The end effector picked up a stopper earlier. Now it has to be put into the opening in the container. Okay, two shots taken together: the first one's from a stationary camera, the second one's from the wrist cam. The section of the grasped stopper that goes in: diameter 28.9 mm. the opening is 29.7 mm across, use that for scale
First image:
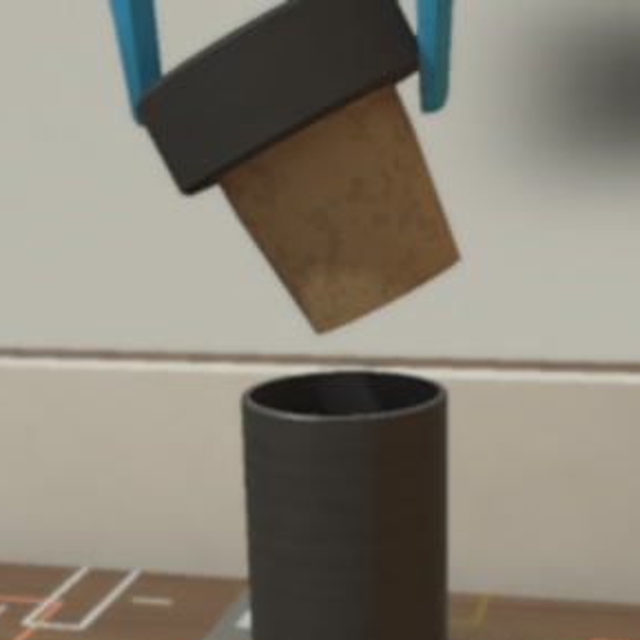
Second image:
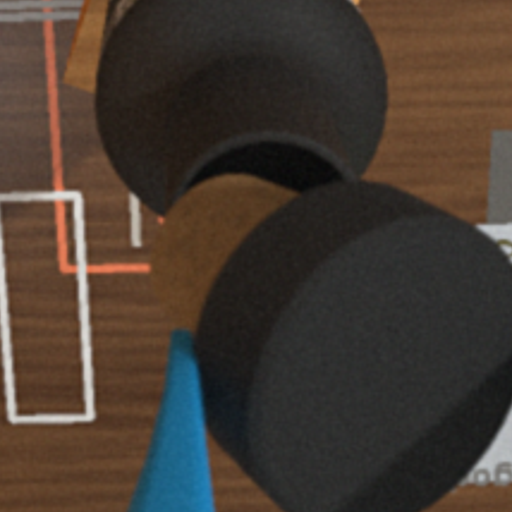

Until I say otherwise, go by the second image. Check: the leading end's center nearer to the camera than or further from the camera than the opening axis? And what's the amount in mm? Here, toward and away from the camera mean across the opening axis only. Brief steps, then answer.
The second image: leading end at [222, 252], opening at [266, 227]
The first image: leading end at [388, 296], opening at [344, 392]
Let g be the gap along the axis, d the offset away from the second image's camera, and s the offset to the right in the second image
s ≈ -7.3 mm
In the second image it looks 2.4 mm out along the axis: 0.43 g + 0.9 d + 0.04 s = 2.4
In the first image it looks 14.1 mm out along the axis: 0.97 g + 0.23 d + 0.02 s = 14.1
Solving: g = 15.8 mm, d = -4.5 mm
Answer: 4.5 mm nearer
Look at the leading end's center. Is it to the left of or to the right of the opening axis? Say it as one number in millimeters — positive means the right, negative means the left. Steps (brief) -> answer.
Leading end at [222, 252], opening at [266, 227]
Gap along the axis ≈ 15.7 mm
Pushed straight in, it lands at [217, 209]
Its miss has a component of 45.5 px to the left
Scale that way ≈ 6.24 px/mm
Offset = 45.5 / 6.24 = 7.3 mm
Answer: -7.3
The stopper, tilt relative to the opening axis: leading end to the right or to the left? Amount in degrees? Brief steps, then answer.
Leading end at [222, 252]
30 mm back along its center line: [342, 339]
If it were straight, that would be at [235, 360]
The difference has a component of 109.0 px to the right
At about 8.08 px/mm, that's 109.0 / 8.08 = 13.5 mm
Its tail end leans asin(13.5 / 30) = 27° that way, so its leading end points to the left
Answer: 27° left
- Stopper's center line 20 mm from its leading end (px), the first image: [325, 174]
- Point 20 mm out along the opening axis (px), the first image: [341, 263]
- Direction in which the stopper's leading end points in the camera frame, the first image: [0.47, 0.86, 0.19]
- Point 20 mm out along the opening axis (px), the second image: [279, 285]
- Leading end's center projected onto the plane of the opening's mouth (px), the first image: [389, 399]
